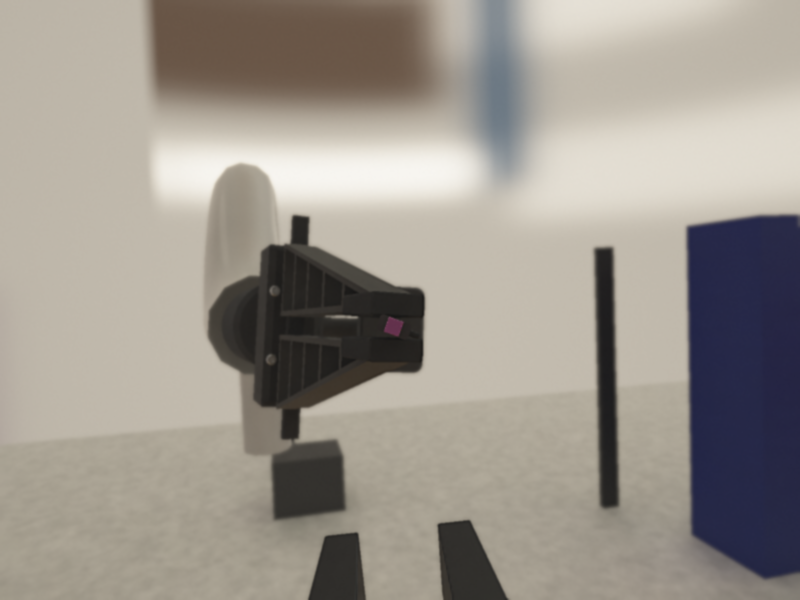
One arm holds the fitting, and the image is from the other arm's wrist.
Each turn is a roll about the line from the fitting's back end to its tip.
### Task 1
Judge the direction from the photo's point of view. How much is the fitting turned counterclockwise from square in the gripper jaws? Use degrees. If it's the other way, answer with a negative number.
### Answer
-18

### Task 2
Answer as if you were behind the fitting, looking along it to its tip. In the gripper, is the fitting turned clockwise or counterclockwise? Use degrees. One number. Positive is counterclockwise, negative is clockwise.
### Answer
18

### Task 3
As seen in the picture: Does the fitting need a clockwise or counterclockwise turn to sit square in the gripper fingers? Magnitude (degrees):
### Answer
counterclockwise, 18°

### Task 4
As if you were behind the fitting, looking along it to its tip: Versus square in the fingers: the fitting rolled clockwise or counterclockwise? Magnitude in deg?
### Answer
counterclockwise, 18°
